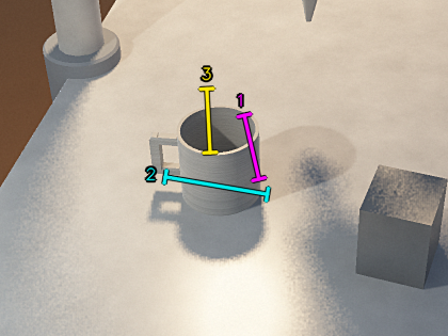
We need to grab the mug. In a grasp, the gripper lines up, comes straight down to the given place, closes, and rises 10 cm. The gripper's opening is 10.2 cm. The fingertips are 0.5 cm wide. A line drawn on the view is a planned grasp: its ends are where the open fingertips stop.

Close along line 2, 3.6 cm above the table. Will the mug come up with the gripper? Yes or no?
No
